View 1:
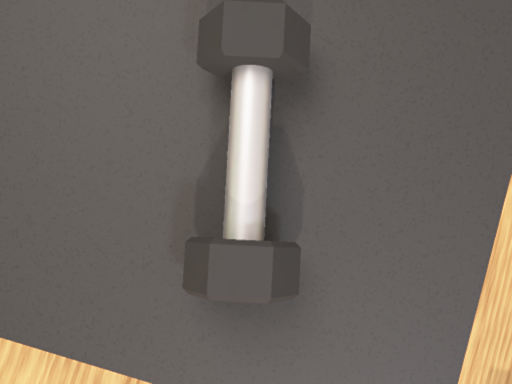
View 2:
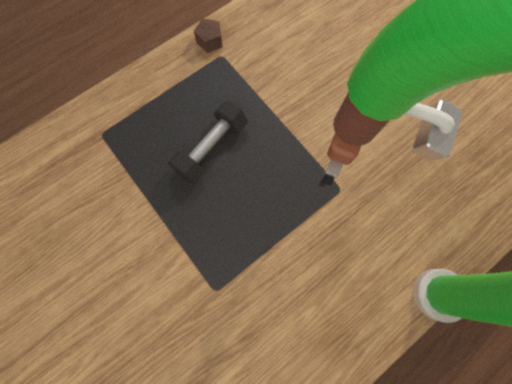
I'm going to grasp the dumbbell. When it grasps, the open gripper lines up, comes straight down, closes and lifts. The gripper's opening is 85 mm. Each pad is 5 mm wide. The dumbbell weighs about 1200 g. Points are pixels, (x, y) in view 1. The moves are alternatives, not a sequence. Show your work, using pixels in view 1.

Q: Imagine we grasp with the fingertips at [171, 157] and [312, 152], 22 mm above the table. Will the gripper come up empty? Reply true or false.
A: Way in: clear.
The fingers overlap it by 19 mm from their tips.
Width at the pads: 24 mm
Once gripped, the pads press on it about 5° from head-on.
Weight: about 1200 g
Center of mass: [248, 154], 2 mm horizontally from the middle of where it's gripped
The pads can hold that.
Answer: false

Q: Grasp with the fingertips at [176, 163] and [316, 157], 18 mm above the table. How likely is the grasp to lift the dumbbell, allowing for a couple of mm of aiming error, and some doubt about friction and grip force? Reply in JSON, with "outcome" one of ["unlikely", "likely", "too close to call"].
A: Way in: clear.
The fingers overlap it by 24 mm from their tips.
Width at the pads: 24 mm
Once gripped, the pads press on it about 5° from head-on.
Weight: about 1200 g
Center of mass: [248, 154], 2 mm horizontally from the middle of where it's gripped
The pads can hold that.
Answer: {"outcome": "likely"}
